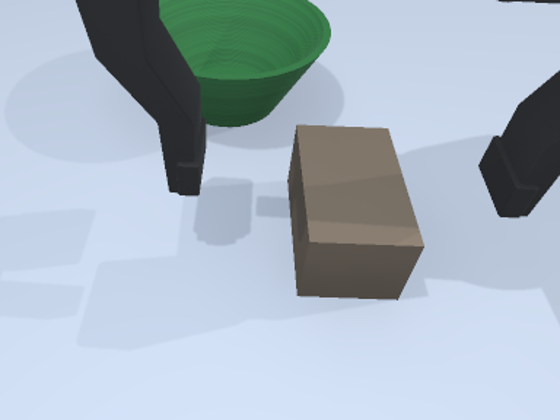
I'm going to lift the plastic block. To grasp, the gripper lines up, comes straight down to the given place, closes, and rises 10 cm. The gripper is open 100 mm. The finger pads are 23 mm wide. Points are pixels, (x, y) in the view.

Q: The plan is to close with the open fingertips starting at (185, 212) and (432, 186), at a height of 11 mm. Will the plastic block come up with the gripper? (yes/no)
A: yes
